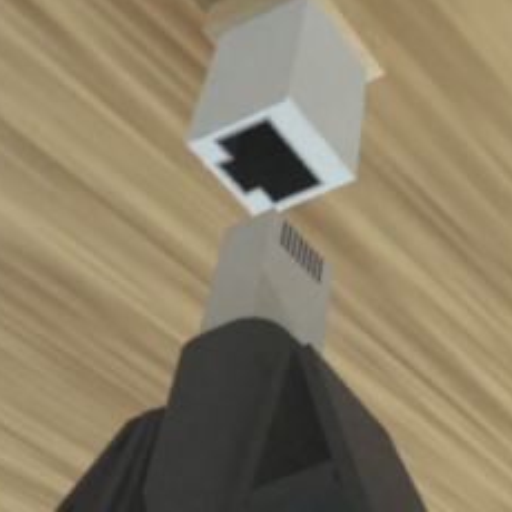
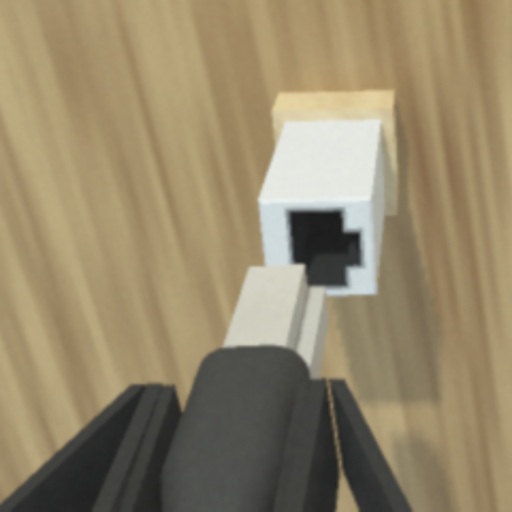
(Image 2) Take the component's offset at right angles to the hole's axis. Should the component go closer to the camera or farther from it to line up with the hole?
Farther
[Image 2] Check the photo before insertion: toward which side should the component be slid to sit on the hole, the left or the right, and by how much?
The right, 3 mm
